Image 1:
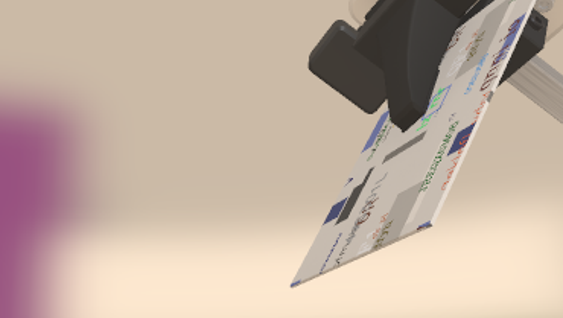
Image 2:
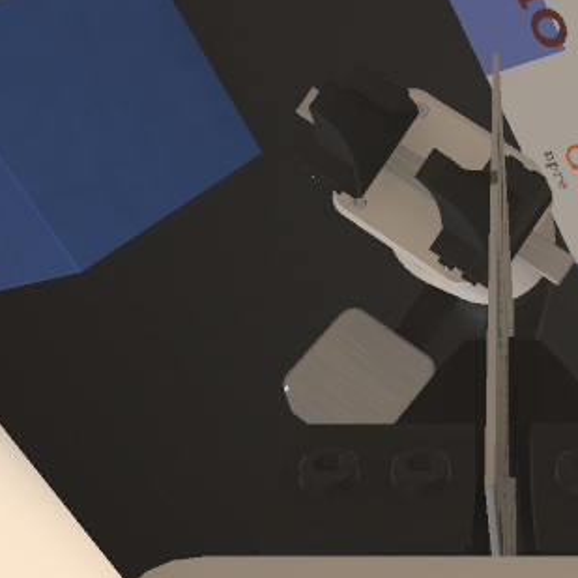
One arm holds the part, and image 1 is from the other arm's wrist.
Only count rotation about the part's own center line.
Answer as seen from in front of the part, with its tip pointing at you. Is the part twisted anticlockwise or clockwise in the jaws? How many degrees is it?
3 degrees clockwise
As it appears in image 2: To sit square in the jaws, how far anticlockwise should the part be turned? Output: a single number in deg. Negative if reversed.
-3
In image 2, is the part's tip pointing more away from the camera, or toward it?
Away
